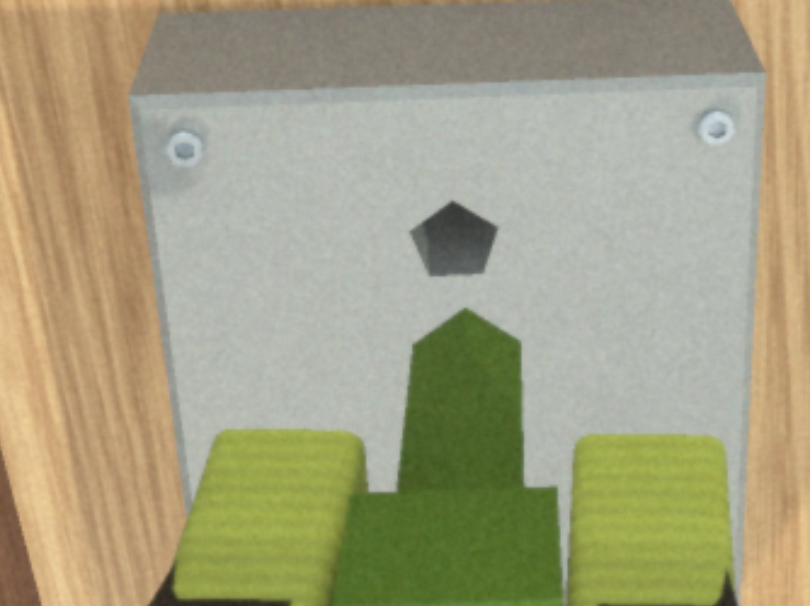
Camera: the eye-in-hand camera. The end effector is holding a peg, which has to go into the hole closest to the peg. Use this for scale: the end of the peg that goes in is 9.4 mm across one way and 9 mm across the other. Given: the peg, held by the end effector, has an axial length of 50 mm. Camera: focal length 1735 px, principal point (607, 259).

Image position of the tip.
(467, 358)
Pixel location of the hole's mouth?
(454, 242)
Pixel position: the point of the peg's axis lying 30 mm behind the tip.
(459, 539)
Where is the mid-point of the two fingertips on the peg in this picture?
(473, 515)
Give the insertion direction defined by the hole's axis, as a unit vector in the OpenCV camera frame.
[-0.10, -0.47, 0.88]
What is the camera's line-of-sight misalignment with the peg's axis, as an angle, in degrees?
25°
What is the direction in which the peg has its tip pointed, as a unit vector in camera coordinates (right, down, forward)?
[-0.06, -0.38, 0.92]
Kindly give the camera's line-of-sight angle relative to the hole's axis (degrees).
27°
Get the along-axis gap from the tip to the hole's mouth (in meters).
0.041 m
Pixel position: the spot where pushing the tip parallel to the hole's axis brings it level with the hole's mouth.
(455, 161)
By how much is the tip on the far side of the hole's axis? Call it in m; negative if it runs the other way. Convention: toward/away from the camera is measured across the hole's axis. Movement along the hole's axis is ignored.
-0.010
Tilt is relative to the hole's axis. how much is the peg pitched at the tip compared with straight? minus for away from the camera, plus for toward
-6°
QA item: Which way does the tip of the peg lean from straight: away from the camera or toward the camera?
The tip leans 6° away from the camera.
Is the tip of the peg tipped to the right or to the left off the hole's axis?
Right
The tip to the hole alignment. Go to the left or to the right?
Left
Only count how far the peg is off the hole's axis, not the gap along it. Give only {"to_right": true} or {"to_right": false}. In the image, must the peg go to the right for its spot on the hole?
{"to_right": false}
